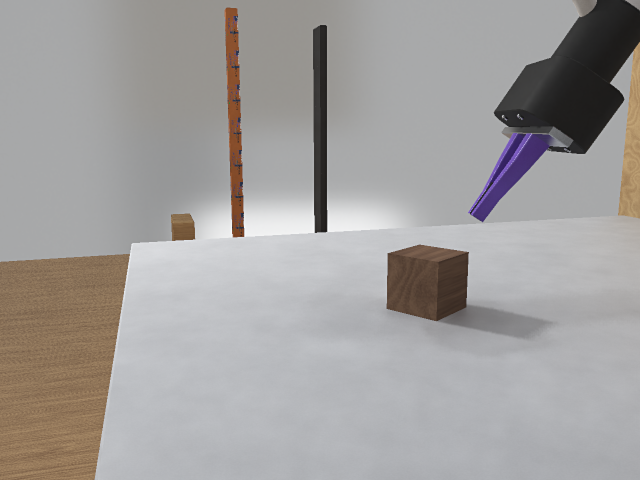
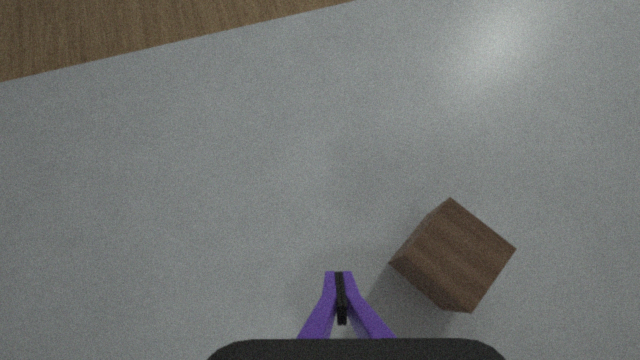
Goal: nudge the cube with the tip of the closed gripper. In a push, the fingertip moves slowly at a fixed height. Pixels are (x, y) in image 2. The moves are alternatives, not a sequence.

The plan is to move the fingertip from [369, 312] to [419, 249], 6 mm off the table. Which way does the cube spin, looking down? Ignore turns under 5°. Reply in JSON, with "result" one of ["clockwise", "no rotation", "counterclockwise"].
{"result": "clockwise"}

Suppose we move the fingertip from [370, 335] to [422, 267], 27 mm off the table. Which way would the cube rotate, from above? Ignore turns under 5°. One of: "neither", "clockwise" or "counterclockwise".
clockwise
